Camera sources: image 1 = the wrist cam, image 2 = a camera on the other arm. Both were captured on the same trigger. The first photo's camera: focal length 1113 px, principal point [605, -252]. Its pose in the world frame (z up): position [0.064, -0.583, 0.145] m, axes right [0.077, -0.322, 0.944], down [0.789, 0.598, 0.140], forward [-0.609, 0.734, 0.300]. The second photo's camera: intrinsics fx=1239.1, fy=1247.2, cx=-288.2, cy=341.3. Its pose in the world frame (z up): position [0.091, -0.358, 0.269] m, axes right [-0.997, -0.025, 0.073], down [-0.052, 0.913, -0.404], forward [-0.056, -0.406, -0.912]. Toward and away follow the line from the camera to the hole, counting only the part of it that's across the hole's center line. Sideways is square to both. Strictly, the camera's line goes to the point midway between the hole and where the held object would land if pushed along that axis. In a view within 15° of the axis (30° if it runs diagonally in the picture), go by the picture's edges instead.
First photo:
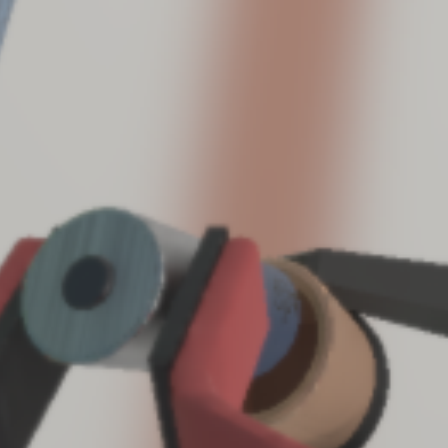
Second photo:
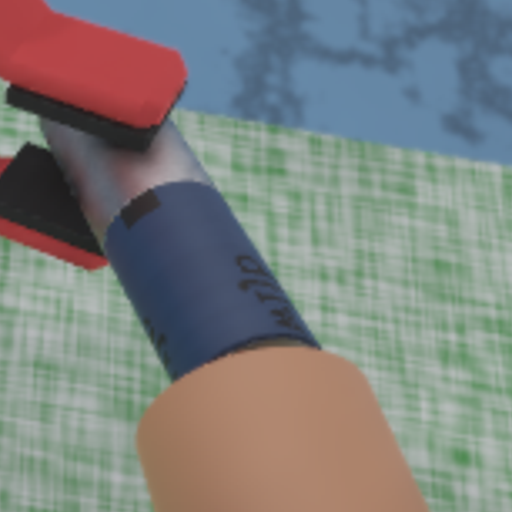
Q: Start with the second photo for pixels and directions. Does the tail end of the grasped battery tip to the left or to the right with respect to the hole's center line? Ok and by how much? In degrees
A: Left, 7°
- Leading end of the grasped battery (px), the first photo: [248, 320]
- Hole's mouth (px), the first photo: [254, 342]
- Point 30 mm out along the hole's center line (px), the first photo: [191, 293]
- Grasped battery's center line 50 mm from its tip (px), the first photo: [91, 283]
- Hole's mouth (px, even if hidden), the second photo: [250, 420]
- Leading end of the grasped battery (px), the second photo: [255, 384]
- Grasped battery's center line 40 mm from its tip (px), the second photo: [118, 150]
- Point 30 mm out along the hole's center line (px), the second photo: [173, 218]
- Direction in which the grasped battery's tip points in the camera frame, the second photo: [0.12, 0.70, -0.70]
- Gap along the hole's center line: 4.7 mm
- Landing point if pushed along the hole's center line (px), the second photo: [269, 420]
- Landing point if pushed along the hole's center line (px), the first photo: [257, 327]

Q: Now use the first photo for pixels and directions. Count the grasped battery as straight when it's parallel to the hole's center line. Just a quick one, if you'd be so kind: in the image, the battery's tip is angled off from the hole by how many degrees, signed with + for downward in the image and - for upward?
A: -7°

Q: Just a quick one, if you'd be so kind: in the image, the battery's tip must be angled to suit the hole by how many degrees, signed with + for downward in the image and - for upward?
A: +7°
